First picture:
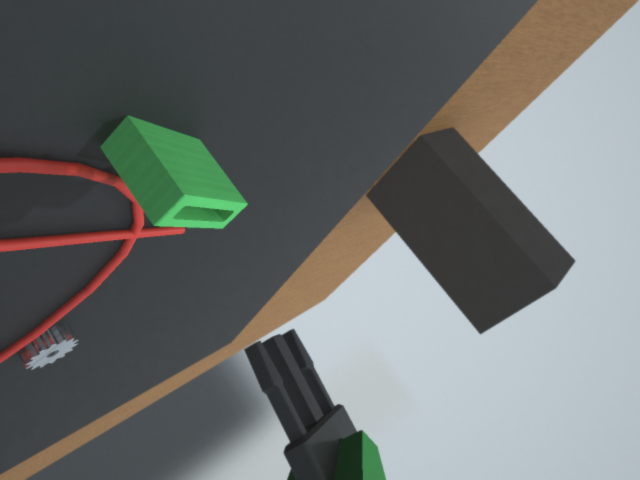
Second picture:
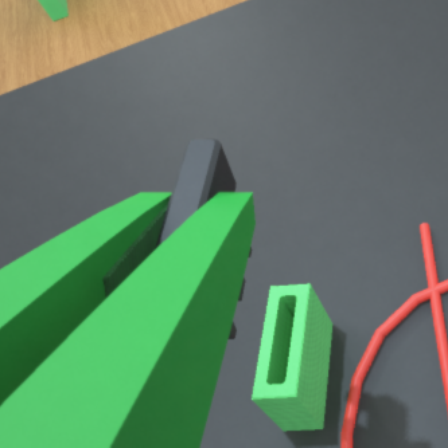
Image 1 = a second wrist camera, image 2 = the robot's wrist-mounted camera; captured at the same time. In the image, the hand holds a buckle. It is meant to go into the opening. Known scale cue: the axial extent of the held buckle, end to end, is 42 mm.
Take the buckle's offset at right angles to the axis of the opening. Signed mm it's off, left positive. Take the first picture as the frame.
5.4 mm

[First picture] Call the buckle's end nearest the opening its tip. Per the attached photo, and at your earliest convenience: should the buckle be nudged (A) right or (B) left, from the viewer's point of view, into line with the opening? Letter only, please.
A

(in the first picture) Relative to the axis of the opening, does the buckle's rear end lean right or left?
left

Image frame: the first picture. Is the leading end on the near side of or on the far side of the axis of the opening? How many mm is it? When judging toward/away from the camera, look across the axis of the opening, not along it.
near side, 5.2 mm

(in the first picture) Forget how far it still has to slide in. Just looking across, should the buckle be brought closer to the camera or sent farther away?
farther away

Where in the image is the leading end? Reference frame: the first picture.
(270, 338)

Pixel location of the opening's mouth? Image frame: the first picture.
(206, 214)

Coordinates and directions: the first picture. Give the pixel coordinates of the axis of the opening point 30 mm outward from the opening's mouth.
(260, 290)

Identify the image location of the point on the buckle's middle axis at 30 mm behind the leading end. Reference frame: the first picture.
(322, 438)

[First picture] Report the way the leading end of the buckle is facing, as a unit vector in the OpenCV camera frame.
[-0.48, -0.85, 0.21]

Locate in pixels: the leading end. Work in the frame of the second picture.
(235, 291)

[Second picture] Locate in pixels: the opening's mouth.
(282, 337)

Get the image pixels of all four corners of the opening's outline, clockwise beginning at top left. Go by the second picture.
(279, 295), (297, 294), (285, 383), (265, 384)

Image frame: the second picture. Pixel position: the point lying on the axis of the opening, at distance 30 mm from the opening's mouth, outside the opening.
(249, 292)

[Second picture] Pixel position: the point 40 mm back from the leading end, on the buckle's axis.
(190, 203)

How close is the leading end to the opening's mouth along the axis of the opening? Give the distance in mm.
43.9 mm

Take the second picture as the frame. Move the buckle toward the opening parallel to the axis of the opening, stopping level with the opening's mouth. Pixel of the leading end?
(287, 359)

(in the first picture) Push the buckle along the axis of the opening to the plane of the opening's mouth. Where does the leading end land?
(187, 218)

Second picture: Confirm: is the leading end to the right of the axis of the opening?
yes

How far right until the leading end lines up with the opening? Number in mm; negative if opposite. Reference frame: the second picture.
-2.5
